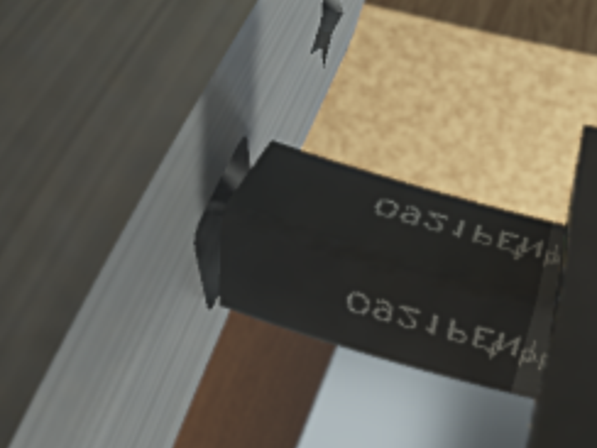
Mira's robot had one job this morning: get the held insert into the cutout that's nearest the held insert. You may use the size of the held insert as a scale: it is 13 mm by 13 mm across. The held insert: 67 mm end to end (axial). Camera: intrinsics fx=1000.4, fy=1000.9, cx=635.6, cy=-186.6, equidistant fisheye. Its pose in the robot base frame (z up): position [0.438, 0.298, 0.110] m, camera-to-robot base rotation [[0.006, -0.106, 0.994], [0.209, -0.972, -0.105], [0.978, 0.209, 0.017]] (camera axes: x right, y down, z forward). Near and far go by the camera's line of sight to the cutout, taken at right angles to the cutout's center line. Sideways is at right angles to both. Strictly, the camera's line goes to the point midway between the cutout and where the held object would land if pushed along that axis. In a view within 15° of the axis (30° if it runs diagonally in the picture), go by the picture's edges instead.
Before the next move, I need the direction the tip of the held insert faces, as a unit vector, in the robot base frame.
[0.01, 0.04, -1.00]
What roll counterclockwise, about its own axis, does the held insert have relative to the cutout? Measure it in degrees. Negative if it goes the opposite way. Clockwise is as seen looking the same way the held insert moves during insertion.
-15
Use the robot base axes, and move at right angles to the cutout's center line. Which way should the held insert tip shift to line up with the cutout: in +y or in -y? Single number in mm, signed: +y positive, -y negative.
-0.8
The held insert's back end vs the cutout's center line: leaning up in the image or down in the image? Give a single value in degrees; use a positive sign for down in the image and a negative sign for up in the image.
2
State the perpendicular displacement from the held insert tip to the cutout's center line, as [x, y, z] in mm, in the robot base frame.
[-0.1, -0.8, 0.0]
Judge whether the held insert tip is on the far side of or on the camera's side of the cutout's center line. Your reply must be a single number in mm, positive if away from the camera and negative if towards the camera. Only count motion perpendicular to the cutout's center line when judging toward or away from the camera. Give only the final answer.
-0.4
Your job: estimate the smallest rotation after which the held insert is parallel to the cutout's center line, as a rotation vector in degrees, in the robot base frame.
[-2, 0, 0]
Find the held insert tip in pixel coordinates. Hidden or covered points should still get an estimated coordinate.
[246, 222]
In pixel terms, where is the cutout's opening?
[226, 223]
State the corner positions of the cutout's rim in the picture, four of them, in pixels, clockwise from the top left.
[246, 127], [255, 213], [209, 316], [191, 235]
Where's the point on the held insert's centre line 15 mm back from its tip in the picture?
[396, 271]
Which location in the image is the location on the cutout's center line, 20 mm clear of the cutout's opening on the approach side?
[428, 279]
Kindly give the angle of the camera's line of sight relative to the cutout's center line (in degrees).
74
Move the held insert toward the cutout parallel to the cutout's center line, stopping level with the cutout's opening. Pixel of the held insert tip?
[227, 217]
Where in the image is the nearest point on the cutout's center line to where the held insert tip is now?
[245, 229]
